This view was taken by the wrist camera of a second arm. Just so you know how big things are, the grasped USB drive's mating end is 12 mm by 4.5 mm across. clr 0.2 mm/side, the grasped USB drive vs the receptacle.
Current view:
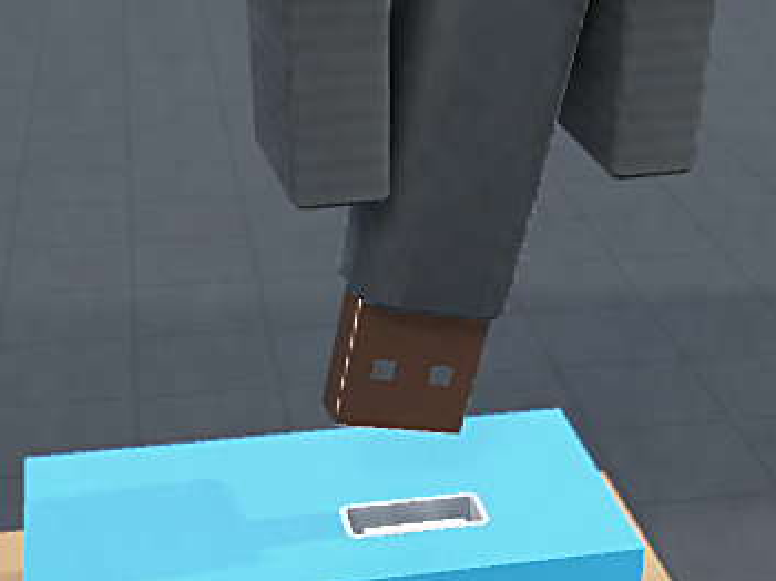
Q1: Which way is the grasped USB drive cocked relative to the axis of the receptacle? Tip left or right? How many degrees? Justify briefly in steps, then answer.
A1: Tip at (391, 420)
30 mm back along its center line: (471, 79)
If it were straight, that would be at (385, 73)
The difference has a component of 86.4 px right
At about 12.8 px/mm, that's 86.4 / 12.8 = 6.8 mm
Its back end leans asin(6.8 / 30) = 13° that way, so its tip points left
Answer: Left, 13°
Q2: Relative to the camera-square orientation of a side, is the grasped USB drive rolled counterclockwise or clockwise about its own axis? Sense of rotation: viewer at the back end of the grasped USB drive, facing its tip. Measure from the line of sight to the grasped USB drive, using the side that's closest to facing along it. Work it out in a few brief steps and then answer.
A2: Across its tip, its midline runs from (326, 414) to (453, 425)
Square to the camera, that would run from (325, 403) to (456, 436)
So it's rolled about 21° counterclockwise
Answer: Counterclockwise
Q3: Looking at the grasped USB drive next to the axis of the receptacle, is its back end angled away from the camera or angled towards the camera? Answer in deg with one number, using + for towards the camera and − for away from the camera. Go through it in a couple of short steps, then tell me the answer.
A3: If it were straight, the grasped USB drive would be seen about 63° from end-on
It's seen about 66° from end-on
Its back end leans 66 - 63 = 3° away from the camera, so its tip points towards the camera
Answer: -3
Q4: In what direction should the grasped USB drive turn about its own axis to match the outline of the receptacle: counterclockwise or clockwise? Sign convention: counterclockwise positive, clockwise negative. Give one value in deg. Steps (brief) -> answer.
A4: Across its tip, its midline runs from (326, 414) to (453, 425)
Matched to the receptacle, that would run from (325, 412) to (455, 427)
So it's rolled about 5° counterclockwise
Answer: -5
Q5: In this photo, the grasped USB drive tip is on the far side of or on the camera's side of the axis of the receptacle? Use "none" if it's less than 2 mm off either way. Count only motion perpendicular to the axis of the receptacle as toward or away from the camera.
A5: none
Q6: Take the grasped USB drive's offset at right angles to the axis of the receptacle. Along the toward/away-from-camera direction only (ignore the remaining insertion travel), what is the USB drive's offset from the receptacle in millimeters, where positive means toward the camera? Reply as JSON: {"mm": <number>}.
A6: {"mm": 1.2}
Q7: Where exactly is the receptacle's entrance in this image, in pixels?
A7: (414, 515)
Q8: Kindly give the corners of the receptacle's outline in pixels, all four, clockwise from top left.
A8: (344, 508), (472, 495), (484, 521), (353, 535)
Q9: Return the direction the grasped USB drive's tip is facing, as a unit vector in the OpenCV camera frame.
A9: [-0.25, 0.82, 0.51]
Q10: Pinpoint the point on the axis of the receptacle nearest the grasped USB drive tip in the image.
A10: (413, 413)
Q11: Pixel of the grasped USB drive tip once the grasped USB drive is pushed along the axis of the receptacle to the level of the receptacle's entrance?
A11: (393, 521)
